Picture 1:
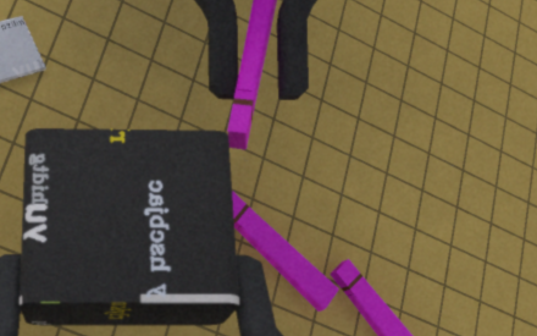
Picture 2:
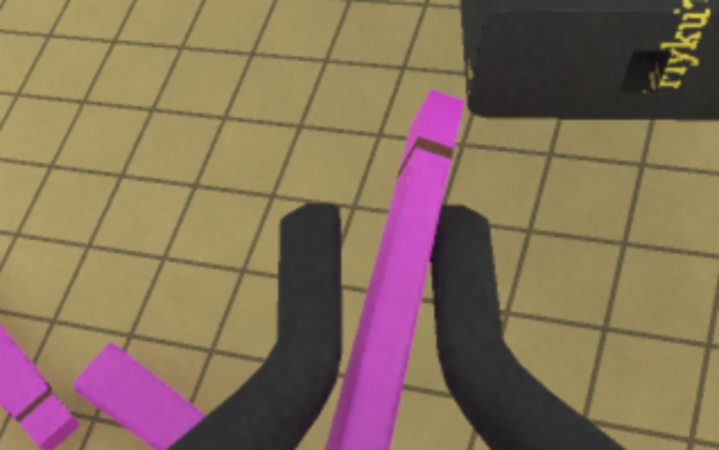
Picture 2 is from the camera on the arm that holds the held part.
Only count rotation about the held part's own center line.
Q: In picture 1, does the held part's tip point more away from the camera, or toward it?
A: toward
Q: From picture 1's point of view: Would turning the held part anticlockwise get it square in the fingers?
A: no
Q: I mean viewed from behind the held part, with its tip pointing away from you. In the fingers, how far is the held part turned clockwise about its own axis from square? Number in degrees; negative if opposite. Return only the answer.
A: 12
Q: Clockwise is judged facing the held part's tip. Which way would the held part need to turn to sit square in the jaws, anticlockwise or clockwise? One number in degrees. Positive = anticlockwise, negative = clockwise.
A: -12
